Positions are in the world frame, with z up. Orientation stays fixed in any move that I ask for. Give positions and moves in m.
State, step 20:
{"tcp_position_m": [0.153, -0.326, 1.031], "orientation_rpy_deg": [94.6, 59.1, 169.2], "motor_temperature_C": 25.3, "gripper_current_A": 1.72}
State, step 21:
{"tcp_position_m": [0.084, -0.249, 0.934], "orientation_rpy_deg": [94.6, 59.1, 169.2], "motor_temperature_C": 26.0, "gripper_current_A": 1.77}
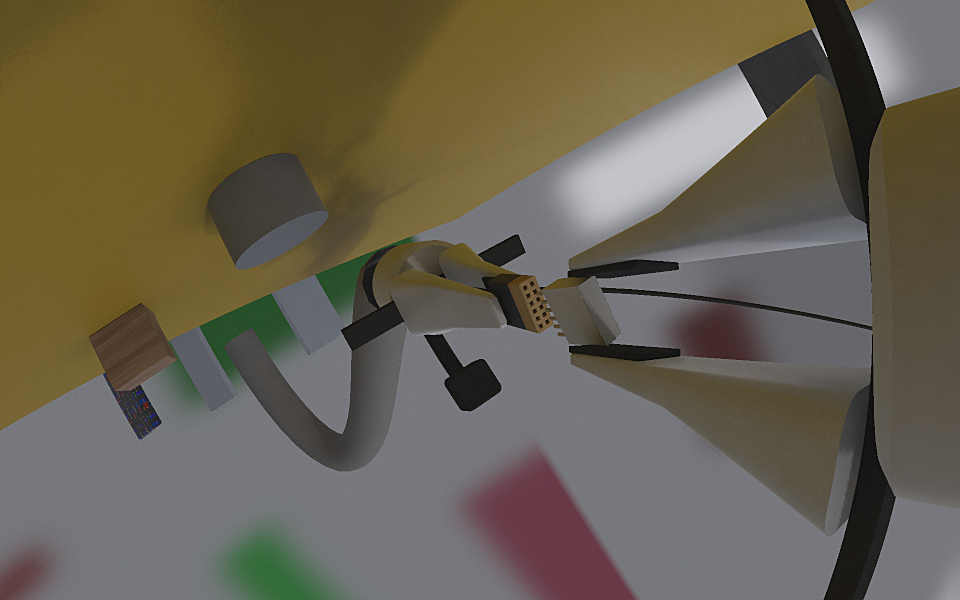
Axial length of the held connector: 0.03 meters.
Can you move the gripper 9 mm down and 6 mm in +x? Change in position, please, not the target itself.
[0.006, 0.000, -0.009]
